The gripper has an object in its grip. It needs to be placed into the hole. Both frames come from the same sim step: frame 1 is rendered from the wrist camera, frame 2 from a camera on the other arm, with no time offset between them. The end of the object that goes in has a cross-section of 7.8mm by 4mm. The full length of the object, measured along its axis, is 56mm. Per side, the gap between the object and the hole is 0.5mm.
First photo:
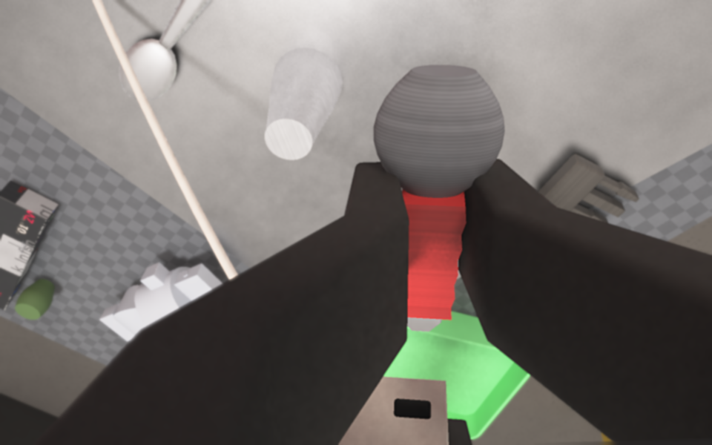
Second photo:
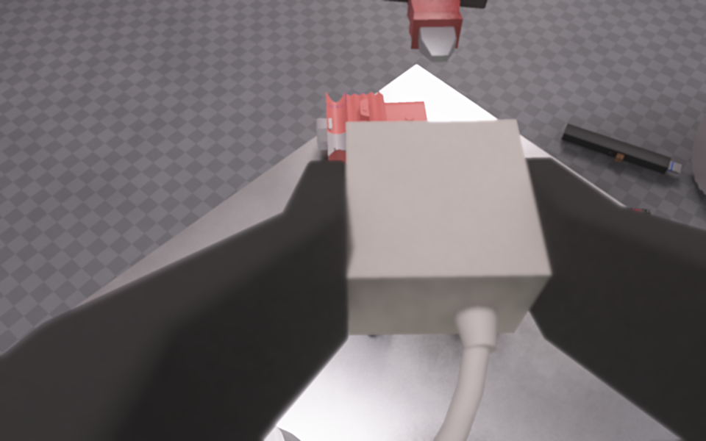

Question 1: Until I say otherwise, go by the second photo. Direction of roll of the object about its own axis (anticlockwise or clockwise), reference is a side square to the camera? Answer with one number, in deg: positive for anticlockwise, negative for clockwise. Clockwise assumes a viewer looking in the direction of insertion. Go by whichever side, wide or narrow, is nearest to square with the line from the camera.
13

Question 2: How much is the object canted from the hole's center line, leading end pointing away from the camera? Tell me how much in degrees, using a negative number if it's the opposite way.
0

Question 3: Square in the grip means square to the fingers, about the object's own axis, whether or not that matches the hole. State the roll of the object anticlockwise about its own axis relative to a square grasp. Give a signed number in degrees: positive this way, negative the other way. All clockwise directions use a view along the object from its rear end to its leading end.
-6

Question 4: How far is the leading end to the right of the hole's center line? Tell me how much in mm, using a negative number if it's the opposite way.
0

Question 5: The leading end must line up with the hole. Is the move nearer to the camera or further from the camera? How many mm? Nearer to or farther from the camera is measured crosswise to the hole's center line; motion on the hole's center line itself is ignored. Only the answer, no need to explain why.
0 mm

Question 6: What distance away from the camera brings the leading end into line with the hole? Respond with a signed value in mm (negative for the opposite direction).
0
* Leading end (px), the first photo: (420, 327)
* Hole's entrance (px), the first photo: (412, 408)
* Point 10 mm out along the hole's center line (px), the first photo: (414, 384)
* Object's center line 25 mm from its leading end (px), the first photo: (428, 236)
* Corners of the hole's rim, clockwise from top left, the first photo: (394, 398), (431, 400), (431, 419), (393, 416)
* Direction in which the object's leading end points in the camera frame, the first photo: [0.02, 0.76, 0.65]
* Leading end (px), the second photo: (439, 58)
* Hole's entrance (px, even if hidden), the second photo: (454, 167)
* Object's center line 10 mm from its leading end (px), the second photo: (435, 28)
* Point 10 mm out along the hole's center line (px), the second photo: (449, 126)
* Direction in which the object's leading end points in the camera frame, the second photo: [0.02, 0.84, -0.54]
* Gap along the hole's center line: 30 mm
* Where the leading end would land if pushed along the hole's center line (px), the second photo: (454, 168)
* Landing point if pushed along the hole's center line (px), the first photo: (412, 407)
